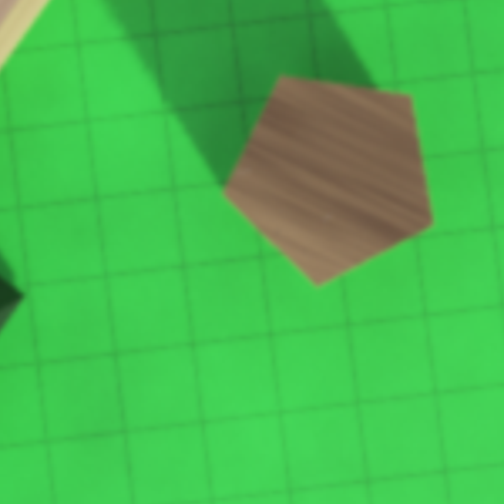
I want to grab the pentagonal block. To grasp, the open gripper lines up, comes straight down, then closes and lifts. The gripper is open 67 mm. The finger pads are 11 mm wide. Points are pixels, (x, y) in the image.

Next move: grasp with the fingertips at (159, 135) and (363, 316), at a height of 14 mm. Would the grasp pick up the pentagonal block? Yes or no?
Yes
